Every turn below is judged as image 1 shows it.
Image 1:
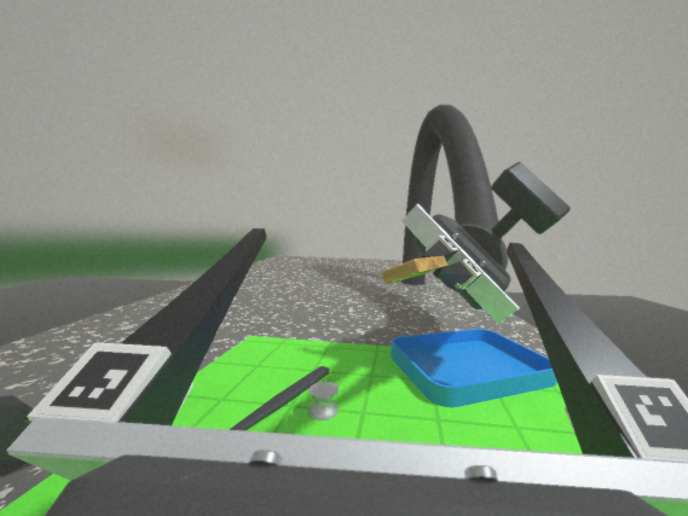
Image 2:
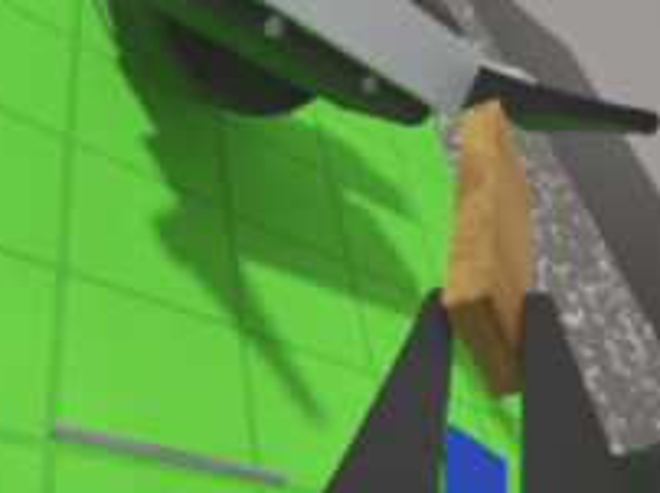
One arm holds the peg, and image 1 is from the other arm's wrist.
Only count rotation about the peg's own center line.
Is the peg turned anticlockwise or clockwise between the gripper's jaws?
clockwise

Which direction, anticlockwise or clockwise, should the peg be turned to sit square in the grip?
anticlockwise

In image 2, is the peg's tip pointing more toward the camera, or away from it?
away

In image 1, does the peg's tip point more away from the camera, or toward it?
toward
